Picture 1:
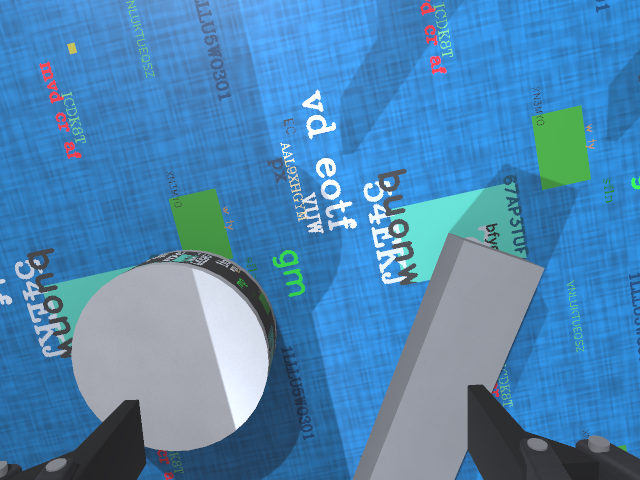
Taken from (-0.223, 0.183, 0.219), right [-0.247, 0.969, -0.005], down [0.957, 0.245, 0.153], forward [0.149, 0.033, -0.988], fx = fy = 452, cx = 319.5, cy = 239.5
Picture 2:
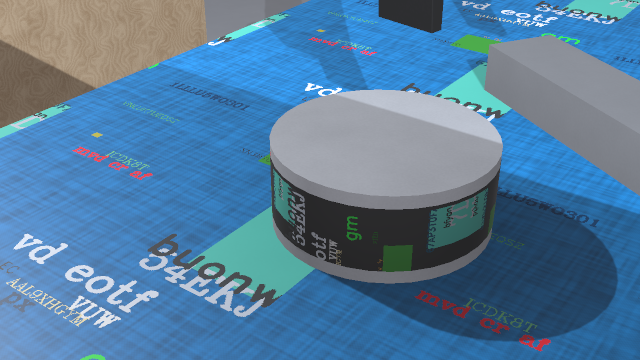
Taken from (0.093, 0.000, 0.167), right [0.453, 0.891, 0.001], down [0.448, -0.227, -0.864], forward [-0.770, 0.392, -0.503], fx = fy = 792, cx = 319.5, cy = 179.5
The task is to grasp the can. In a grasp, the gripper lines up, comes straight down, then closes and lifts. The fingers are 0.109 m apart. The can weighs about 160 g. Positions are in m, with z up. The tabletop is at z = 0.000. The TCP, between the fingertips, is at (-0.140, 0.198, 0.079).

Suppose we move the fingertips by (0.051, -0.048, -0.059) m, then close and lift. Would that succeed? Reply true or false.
false

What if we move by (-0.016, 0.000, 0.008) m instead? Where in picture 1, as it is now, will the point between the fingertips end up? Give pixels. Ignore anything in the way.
(316, 392)
